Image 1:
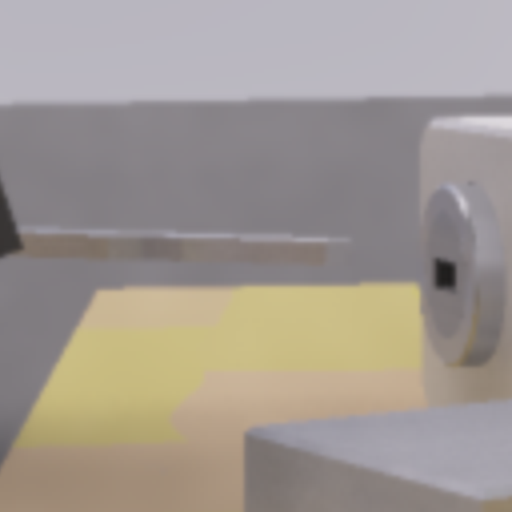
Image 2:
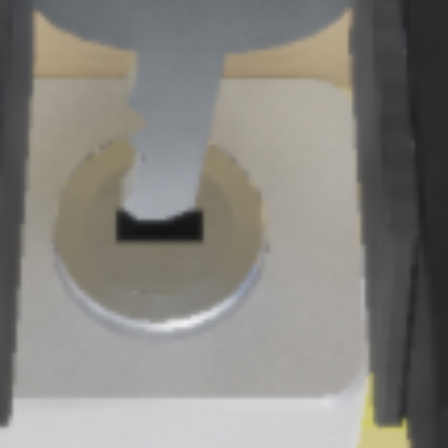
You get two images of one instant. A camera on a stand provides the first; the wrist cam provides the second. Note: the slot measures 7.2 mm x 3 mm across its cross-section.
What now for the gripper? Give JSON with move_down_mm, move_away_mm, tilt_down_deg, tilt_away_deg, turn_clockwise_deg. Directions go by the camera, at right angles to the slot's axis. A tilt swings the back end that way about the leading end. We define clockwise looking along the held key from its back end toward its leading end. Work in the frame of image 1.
{"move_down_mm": 2.6, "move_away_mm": 0.9, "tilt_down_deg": 4, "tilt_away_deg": -4, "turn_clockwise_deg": 0}

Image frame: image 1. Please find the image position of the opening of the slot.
(445, 275)

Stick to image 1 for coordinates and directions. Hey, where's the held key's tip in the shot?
(350, 253)

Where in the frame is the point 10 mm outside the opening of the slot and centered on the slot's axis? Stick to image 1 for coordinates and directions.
(347, 280)

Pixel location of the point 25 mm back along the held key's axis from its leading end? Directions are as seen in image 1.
(91, 244)

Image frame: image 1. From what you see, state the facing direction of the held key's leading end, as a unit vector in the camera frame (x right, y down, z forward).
[0.95, 0.04, 0.32]

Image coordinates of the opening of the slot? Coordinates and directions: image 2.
(159, 226)

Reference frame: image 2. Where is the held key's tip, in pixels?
(149, 206)

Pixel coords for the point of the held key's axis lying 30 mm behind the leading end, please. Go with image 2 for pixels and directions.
(176, 56)

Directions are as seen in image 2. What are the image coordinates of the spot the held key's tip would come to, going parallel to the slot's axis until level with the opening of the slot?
(151, 255)

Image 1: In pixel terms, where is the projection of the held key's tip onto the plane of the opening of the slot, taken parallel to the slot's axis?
(447, 248)
